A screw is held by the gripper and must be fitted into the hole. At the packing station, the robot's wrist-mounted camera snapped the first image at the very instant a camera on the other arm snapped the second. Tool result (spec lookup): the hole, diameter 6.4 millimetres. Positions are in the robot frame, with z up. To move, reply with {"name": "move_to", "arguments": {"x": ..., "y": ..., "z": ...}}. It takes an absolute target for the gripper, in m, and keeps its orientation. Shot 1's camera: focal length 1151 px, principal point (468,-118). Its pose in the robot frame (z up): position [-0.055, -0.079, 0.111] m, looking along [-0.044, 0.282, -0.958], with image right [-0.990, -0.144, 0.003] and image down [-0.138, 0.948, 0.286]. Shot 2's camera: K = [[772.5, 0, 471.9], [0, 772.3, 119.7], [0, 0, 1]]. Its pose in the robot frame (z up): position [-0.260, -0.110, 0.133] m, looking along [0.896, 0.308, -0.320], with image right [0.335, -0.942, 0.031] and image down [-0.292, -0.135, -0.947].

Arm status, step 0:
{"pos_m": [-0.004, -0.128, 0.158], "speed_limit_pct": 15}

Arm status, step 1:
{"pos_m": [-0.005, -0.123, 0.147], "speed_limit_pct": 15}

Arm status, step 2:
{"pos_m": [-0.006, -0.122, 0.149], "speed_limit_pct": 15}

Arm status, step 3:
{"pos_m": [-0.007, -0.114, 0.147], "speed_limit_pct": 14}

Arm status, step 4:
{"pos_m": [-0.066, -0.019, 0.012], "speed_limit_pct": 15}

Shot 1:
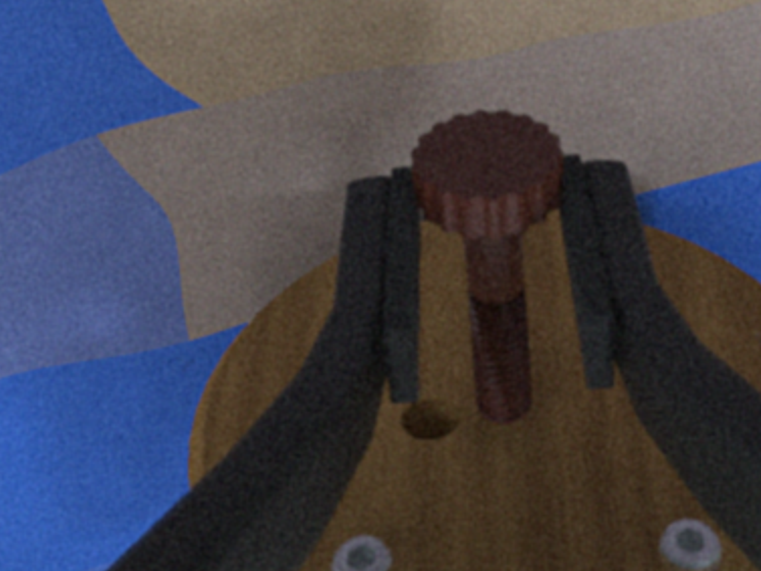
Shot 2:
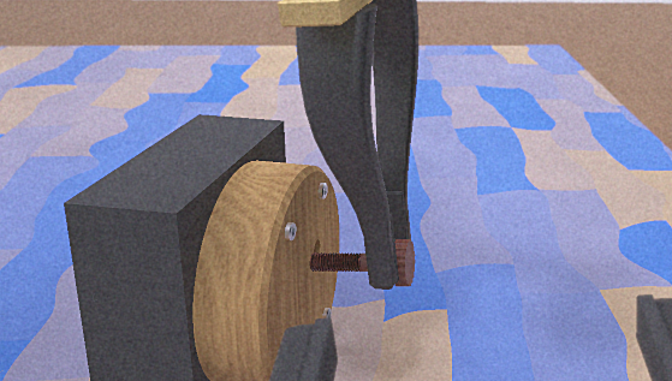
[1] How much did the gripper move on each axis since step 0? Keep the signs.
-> [-0.062, 0.109, -0.146]

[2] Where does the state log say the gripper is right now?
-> [-0.066, -0.019, 0.012]

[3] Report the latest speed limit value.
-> 15%

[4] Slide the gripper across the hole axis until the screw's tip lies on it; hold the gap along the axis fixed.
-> {"name": "move_to", "arguments": {"x": -0.058, "y": -0.017, "z": 0.012}}
